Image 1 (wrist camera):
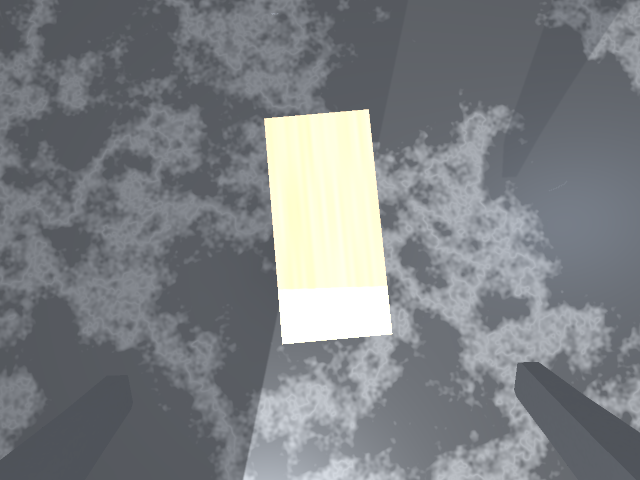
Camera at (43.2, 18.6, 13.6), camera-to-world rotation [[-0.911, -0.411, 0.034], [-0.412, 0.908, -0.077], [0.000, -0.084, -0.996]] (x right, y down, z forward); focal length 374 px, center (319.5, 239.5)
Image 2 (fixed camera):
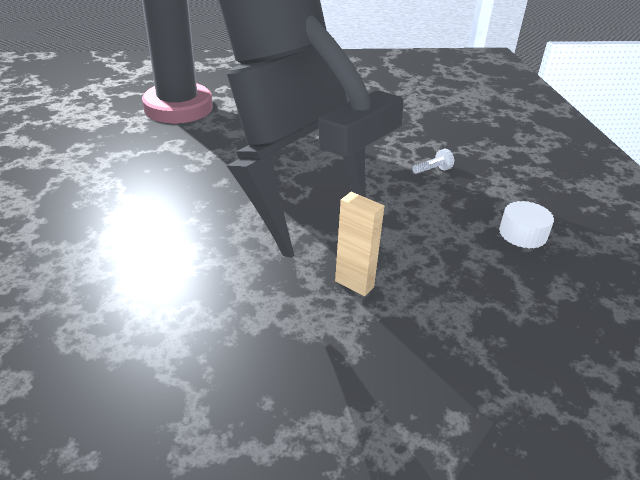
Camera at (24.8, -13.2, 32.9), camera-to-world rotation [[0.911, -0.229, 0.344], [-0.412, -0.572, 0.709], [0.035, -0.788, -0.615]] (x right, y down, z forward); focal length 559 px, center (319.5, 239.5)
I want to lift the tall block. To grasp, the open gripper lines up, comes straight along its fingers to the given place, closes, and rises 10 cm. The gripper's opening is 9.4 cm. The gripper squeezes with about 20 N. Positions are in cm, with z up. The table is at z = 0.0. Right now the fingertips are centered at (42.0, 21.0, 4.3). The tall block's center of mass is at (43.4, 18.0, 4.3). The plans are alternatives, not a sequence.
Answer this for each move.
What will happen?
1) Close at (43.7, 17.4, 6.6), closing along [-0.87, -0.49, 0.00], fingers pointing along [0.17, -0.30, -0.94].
It's held firmly, and lifts cleanly.
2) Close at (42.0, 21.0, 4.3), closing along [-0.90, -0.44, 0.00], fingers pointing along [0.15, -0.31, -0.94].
The fingers miss it, and close on air.
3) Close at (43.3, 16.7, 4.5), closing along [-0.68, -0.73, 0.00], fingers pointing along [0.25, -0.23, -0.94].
It's held firmly, and lifts cleanly.
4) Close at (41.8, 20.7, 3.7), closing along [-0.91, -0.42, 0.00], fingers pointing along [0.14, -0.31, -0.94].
The fingers miss it, and close on air.
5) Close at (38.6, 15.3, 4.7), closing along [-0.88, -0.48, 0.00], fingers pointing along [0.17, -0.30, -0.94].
A finger hits the tall block on the way in.
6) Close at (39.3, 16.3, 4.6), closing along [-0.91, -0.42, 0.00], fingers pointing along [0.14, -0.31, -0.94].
A finger hits the tall block on the way in.
